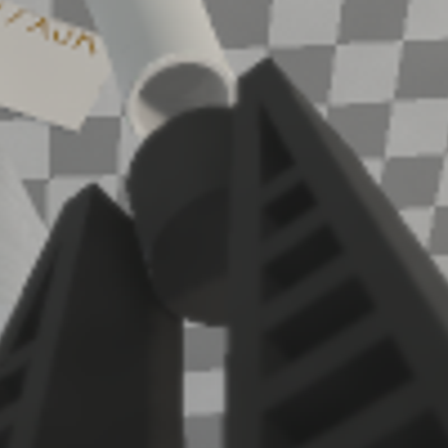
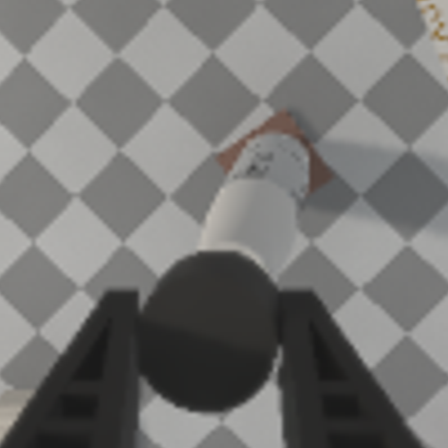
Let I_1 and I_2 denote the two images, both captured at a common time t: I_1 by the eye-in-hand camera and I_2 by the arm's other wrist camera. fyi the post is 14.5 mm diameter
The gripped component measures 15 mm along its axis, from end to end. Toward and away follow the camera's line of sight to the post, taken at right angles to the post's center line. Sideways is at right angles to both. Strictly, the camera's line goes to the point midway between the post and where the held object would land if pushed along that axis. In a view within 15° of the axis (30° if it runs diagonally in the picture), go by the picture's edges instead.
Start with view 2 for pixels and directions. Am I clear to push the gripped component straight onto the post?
Yes. It's lined up and straight, so slide it straight on.
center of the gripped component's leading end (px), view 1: (210, 176)
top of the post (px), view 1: (182, 103)
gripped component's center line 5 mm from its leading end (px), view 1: (220, 201)
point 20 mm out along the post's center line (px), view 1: (216, 195)
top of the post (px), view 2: (228, 286)
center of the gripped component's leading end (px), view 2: (216, 314)
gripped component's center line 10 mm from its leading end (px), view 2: (209, 334)
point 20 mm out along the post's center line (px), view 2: (214, 321)
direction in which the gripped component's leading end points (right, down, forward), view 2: [0.11, -0.16, 0.98]
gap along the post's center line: 16.2 mm
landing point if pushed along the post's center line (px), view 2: (227, 286)
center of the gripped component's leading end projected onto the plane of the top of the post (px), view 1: (183, 102)
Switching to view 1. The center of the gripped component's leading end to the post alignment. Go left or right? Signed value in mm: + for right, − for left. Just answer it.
-0.1
